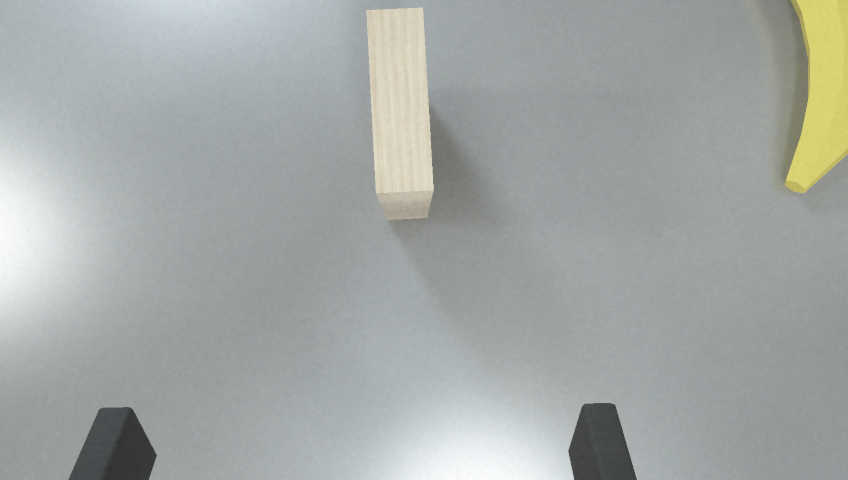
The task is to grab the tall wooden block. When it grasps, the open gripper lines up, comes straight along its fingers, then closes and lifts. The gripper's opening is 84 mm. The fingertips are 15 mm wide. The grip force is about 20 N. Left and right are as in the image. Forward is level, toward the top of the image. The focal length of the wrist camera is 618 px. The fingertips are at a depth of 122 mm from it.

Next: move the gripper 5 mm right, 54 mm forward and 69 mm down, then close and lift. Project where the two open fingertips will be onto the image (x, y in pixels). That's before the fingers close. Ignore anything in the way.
[263, 201] and [531, 201]

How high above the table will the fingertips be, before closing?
69 mm

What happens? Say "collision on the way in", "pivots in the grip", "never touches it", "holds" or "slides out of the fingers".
holds

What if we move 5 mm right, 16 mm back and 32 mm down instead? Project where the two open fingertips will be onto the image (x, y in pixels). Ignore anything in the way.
[219, 467] and [560, 463]

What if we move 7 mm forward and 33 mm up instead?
[49, 438] and [632, 433]
